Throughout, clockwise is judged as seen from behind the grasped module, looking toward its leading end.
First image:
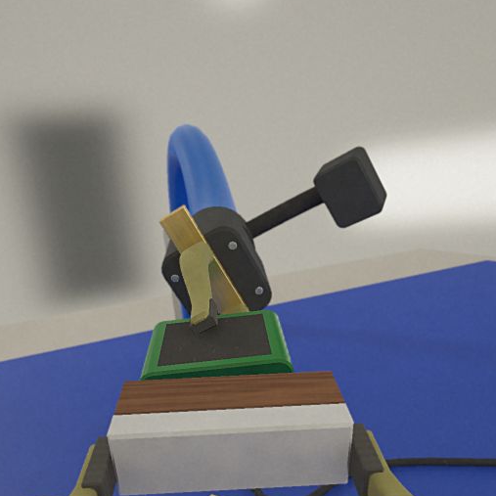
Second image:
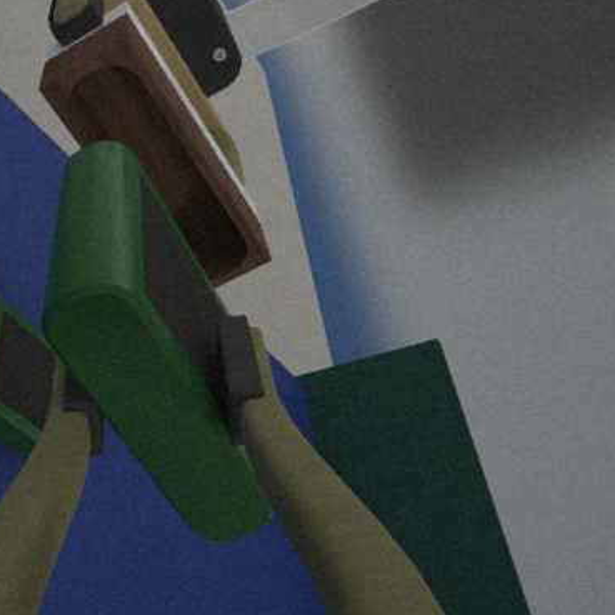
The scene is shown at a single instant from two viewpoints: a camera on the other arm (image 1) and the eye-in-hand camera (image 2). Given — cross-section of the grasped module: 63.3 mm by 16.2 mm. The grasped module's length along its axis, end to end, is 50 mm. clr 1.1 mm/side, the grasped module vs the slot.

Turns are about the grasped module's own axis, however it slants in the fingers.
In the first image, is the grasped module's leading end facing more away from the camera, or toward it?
toward

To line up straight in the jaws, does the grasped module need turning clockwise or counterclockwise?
clockwise
